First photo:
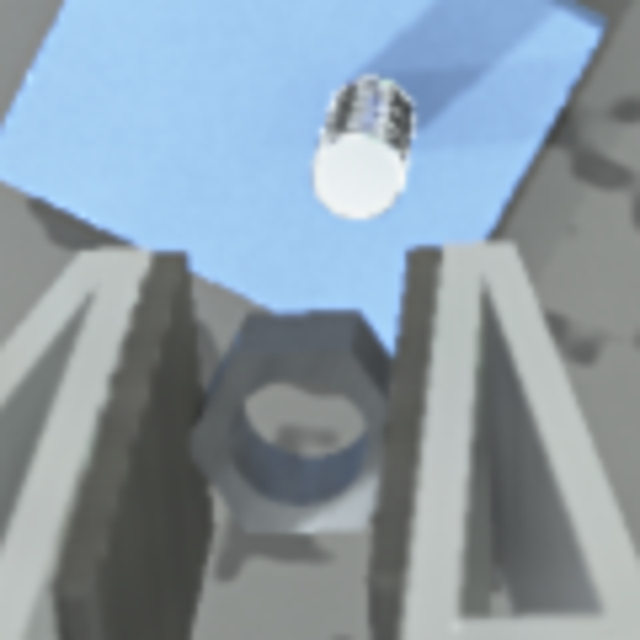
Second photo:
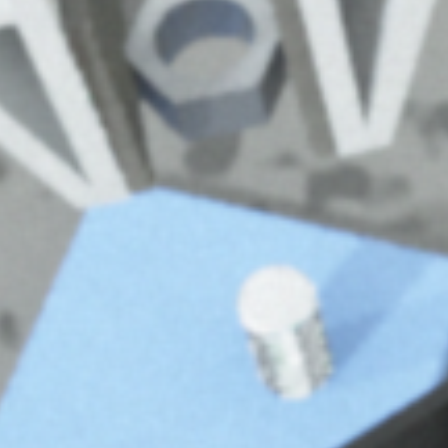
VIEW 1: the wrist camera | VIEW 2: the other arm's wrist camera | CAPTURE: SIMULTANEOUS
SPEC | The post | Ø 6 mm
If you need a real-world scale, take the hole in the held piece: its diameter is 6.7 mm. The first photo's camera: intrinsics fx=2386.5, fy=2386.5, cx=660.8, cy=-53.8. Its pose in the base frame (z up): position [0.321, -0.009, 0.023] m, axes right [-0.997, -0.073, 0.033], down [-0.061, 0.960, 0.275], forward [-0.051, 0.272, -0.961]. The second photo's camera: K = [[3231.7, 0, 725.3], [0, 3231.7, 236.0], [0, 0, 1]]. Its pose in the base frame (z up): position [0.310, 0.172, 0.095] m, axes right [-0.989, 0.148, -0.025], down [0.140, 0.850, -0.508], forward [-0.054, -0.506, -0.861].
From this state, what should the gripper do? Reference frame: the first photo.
It's lined up and straight, so guide it straight on.
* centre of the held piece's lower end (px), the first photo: (310, 395)
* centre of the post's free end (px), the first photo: (357, 178)
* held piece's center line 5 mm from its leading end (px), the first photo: (299, 442)
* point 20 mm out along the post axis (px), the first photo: (324, 313)
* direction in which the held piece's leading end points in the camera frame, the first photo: [-0.03, -0.27, 0.96]
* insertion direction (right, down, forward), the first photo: [-0.03, -0.27, 0.96]
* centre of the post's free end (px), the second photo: (275, 298)
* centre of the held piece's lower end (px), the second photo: (216, 77)
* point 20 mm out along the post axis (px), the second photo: (234, 158)
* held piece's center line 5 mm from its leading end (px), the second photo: (204, 36)
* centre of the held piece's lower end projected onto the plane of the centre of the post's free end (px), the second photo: (280, 296)
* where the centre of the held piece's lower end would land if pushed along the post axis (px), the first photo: (362, 177)
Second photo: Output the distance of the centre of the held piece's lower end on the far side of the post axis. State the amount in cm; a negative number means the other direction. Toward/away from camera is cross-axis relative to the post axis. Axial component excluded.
0.0
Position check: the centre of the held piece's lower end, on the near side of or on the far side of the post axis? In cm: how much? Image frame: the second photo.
0.0 cm
